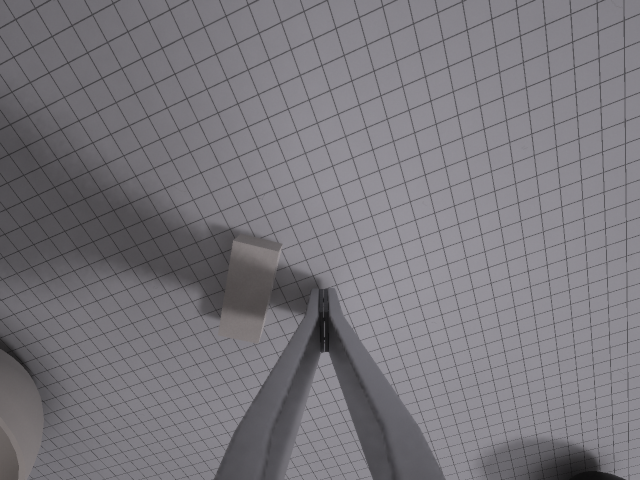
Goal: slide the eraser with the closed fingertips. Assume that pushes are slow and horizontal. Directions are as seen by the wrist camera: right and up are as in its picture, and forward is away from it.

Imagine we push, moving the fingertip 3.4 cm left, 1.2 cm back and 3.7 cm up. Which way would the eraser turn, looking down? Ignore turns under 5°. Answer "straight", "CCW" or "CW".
CCW
